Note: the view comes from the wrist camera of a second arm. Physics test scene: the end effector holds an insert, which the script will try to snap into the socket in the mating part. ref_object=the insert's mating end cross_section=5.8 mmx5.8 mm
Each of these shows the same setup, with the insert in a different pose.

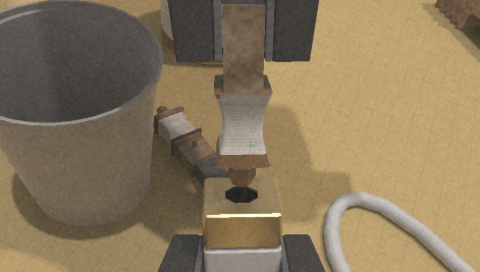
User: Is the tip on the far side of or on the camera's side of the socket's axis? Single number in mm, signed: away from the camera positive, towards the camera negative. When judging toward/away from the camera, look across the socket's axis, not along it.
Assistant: 0
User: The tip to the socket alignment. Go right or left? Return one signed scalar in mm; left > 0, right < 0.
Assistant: 0
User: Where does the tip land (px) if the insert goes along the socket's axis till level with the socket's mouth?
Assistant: [241, 194]

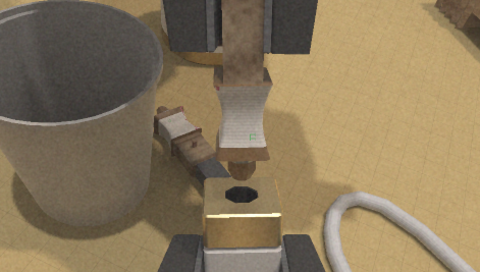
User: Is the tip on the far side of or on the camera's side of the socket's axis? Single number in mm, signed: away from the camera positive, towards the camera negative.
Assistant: 0
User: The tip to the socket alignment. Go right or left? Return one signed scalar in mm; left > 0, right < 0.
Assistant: 0
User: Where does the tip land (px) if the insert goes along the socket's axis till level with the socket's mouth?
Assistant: [241, 194]

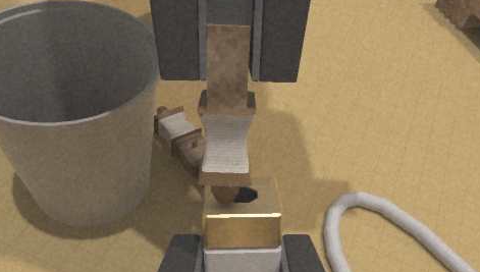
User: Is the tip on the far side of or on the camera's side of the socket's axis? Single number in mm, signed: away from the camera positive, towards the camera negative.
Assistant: -2
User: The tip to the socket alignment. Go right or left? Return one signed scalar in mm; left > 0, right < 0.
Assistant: -4
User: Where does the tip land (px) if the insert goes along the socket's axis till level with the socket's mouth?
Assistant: [224, 199]

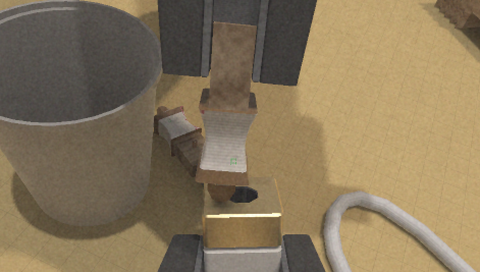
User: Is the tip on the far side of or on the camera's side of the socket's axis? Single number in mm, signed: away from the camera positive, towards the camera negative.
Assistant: -2
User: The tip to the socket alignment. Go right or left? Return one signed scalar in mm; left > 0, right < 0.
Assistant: -5
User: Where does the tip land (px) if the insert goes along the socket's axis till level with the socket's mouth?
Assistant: [220, 198]
